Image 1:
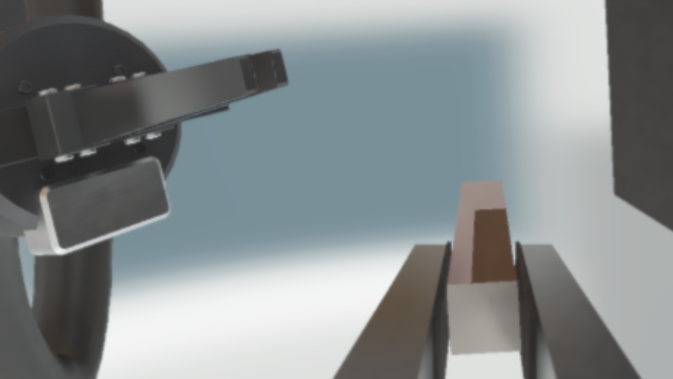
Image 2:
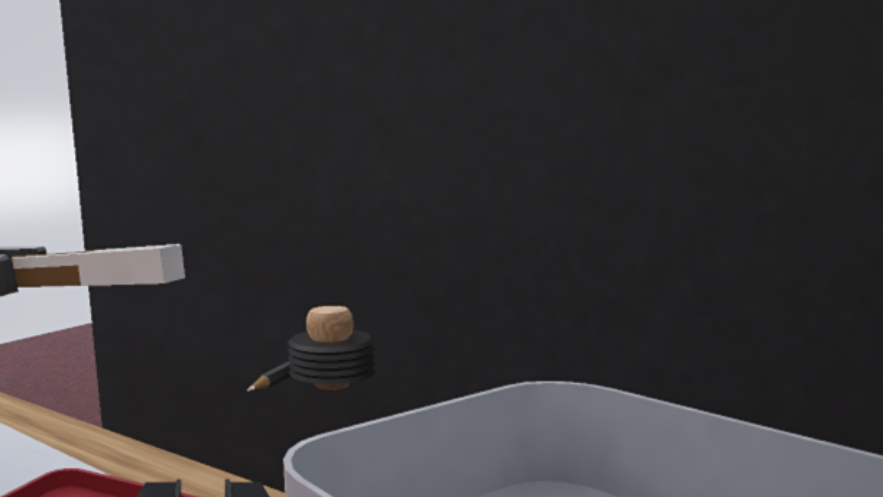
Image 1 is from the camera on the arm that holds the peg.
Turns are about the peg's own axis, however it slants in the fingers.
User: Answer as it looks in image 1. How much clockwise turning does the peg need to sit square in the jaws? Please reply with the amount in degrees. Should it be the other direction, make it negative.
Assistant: 3
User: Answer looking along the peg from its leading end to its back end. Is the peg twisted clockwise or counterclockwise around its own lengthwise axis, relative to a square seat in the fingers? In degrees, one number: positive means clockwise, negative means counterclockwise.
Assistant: 3
